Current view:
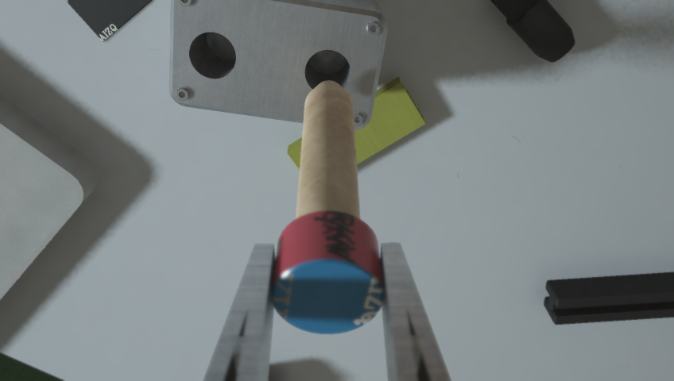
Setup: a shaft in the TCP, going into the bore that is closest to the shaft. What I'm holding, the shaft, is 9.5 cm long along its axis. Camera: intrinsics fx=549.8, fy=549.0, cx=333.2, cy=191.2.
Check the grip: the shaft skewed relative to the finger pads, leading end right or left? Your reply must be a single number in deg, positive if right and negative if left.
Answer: 0
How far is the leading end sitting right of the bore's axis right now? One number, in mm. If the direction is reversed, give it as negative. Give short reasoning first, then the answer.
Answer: Leading end at (328, 92), bore at (327, 72)
Gap along the axis ≈ 8.7 mm
Pushed straight in, it lands at (328, 85)
Its miss has a component of 1.1 px right
Scale that way ≈ 2.76 px/mm
Offset = 1.1 / 2.76 = 0.4 mm
So: 0.4
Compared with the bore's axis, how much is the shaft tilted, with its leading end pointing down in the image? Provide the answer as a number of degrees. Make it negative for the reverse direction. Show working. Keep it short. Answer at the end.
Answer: Leading end at (328, 92)
50 mm back along its center line: (328, 176)
If it were straight, that would be at (328, 145)
The difference has a component of 33.0 px down in the image
At about 3.35 px/mm, that's 33.0 / 3.35 = 9.9 mm
Its rear end leans asin(9.9 / 50) = 11° that way, so its leading end points up in the image
So: -11
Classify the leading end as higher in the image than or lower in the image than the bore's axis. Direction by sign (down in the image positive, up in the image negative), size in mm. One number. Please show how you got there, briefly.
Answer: Leading end at (328, 92), bore at (327, 72)
Gap along the axis ≈ 8.7 mm
Pushed straight in, it lands at (328, 85)
Its miss has a component of 12.9 px down in the image
Scale that way ≈ 2.71 px/mm
Offset = 12.9 / 2.71 = 4.8 mm
So: 4.8
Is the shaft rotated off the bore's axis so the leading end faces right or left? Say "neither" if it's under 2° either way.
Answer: neither
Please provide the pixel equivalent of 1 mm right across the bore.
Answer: 2.8
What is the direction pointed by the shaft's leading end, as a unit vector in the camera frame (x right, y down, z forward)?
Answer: [0.00, -0.61, 0.79]
